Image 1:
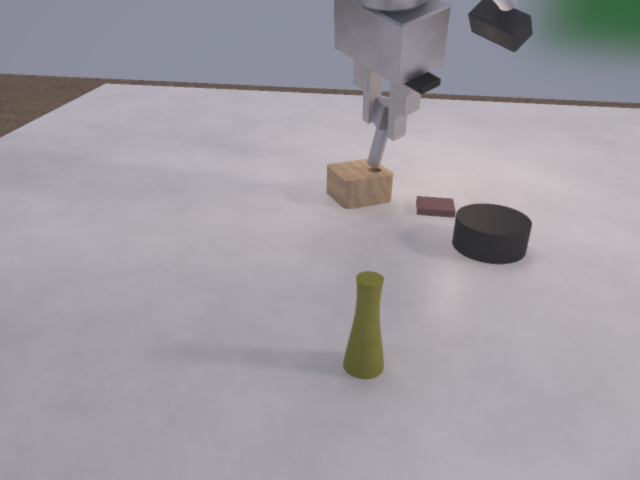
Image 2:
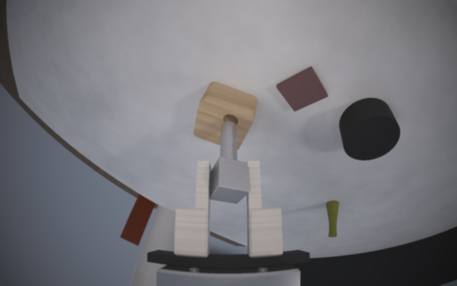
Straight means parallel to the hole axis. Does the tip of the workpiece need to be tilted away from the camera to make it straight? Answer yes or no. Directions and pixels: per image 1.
no
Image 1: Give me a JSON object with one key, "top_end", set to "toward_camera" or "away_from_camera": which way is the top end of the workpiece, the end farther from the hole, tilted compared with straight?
{"top_end": "toward_camera"}
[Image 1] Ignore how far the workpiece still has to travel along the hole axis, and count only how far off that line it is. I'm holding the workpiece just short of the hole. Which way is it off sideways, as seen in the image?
Left.
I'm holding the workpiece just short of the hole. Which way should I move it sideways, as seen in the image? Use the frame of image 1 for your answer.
Right.
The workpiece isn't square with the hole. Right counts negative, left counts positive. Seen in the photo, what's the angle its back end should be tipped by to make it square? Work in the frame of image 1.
10°
